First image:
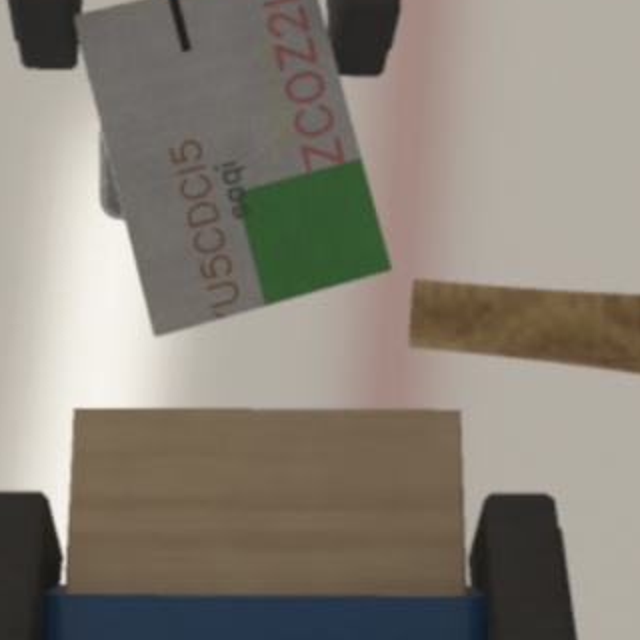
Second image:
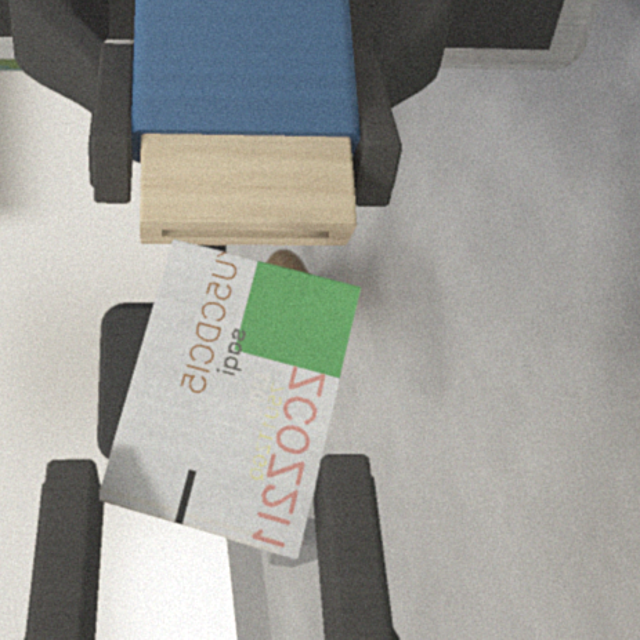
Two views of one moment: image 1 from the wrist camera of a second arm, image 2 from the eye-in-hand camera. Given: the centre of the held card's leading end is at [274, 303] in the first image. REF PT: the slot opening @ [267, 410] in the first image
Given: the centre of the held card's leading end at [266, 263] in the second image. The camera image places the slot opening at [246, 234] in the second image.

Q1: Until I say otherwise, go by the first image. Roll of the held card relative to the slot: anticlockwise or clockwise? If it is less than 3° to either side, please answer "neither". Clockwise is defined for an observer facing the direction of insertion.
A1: anticlockwise
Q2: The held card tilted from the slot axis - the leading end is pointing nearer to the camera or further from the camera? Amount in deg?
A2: further, 11°
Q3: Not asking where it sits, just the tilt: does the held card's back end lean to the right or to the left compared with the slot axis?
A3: left
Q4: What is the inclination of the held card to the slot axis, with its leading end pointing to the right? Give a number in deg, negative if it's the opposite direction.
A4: 15
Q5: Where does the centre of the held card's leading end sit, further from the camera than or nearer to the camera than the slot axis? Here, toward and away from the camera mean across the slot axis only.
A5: further
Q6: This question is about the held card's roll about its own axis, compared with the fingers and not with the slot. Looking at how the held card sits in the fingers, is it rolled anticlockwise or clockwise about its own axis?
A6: anticlockwise
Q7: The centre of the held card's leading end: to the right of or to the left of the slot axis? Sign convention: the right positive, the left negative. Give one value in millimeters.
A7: 1
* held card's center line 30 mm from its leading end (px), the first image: [196, 7]
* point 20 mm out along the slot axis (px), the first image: [268, 172]
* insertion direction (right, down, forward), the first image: [0.00, 0.95, -0.30]
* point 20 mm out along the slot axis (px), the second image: [250, 371]
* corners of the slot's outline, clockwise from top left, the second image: [161, 229], [332, 231], [329, 238], [161, 236]
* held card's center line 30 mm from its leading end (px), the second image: [201, 511]
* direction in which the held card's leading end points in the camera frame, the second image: [0.26, -0.93, 0.27]
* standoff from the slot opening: 11 mm
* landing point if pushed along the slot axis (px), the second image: [263, 184]
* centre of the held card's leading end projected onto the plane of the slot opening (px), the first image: [273, 417]
